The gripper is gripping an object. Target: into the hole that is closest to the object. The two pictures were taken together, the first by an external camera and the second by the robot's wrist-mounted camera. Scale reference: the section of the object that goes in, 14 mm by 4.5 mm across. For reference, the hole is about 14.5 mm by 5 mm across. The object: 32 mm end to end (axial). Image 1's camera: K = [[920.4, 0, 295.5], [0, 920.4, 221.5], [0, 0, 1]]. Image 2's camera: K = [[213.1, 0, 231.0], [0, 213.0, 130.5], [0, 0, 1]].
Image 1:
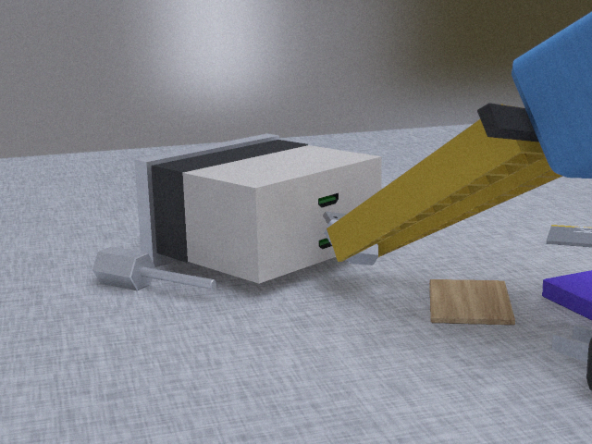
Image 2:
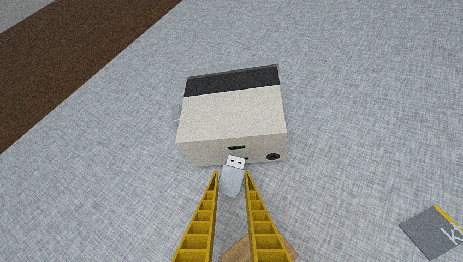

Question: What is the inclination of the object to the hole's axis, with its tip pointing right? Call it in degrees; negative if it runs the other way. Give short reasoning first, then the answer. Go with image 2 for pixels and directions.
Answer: Tip at (237, 156)
30 mm back along its center line: (227, 192)
If it were straight, that would be at (237, 192)
The difference has a component of 9.6 px left
At about 1.29 px/mm, that's 9.6 / 1.29 = 7.4 mm
Its back end leans asin(7.4 / 30) = 14° that way, so its tip points right
So: 14
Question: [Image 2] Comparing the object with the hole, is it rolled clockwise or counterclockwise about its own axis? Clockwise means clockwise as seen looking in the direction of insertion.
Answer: Clockwise
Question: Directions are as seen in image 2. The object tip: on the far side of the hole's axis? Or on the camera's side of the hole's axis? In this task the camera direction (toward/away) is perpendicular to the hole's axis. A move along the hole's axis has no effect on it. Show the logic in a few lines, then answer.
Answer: Image 2: tip at (237, 156), hole at (236, 147)
Image 1: tip at (334, 216), hole at (328, 200)
Let g be the gap along the axis, d the offset away from image 2's camera, and s the offset to the right in image 2
s ≈ 0.6 mm
In image 2 it looks 7.3 mm out along the axis: 0.86 g + 0.5 d = 7.3
In image 1 it looks 6.6 mm across the axis (down is positive): 0.99 d - 0.15 s = 6.6
Solving: g = 4.6 mm, d = 6.8 mm
So: Far side
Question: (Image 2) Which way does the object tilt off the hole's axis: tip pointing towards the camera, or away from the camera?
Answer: Towards
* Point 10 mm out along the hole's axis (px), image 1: (344, 204)
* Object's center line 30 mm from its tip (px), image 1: (362, 256)
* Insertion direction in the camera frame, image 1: [-0.72, -0.17, 0.68]
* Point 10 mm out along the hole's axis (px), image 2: (236, 158)
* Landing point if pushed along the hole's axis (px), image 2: (237, 151)
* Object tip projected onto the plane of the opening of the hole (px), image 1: (327, 214)
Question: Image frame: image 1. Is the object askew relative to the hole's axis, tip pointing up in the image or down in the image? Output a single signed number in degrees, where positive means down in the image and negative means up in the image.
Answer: -30
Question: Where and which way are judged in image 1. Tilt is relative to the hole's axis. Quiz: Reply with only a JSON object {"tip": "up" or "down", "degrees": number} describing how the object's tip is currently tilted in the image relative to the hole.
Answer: {"tip": "up", "degrees": 30}
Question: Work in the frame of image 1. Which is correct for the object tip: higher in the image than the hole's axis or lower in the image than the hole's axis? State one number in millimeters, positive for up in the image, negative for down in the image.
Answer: -6.5
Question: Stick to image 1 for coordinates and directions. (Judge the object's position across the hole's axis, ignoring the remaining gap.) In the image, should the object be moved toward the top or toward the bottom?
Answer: Top
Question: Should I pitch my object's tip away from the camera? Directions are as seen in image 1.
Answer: No.
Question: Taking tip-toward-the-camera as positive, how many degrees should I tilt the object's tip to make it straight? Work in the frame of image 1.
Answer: 11 degrees
